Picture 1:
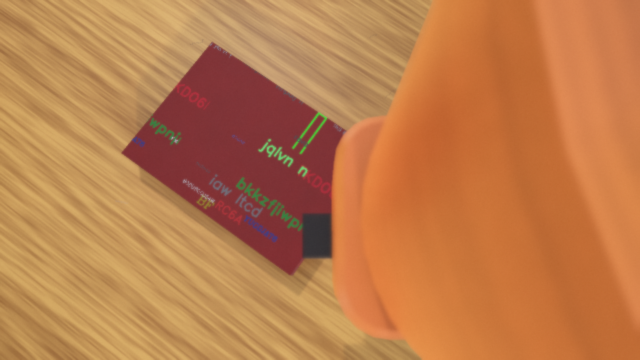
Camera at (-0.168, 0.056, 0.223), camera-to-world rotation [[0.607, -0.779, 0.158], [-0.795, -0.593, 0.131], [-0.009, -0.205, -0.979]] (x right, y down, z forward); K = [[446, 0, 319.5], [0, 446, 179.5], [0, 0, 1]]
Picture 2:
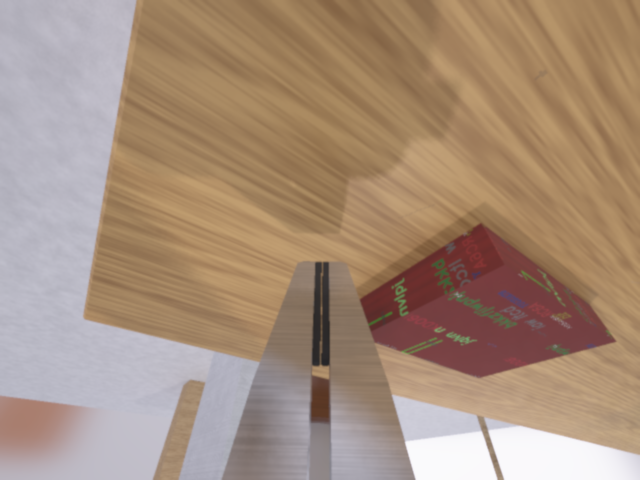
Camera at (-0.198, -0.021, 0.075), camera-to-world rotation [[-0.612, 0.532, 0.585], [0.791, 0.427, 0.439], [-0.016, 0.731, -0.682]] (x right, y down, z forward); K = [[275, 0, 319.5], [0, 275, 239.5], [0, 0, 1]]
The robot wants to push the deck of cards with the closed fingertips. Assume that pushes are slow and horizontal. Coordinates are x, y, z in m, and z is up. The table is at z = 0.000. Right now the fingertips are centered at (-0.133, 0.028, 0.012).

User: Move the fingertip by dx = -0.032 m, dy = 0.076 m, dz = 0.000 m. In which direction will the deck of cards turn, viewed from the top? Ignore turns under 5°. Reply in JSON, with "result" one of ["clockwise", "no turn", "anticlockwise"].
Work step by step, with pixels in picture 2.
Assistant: The push goes from (322, 264) to (509, 297).
In picture 2, it goes mostly right.
The center of mass is at (479, 320). Projected to the push's height, it's at (481, 324).
The push's line passes above the center of mass.
Pushing right, above the center of mass, turns it clockwise.
Answer: {"result": "clockwise"}

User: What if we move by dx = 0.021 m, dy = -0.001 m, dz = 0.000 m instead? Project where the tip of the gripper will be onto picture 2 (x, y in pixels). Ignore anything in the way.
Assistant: (290, 288)

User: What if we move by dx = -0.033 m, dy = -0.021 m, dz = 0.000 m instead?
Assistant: (335, 174)

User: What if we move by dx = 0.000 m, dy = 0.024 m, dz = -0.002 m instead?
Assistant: (368, 283)

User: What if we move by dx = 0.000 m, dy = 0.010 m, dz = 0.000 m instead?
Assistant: (342, 274)

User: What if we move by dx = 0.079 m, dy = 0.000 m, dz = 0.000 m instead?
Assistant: (232, 334)
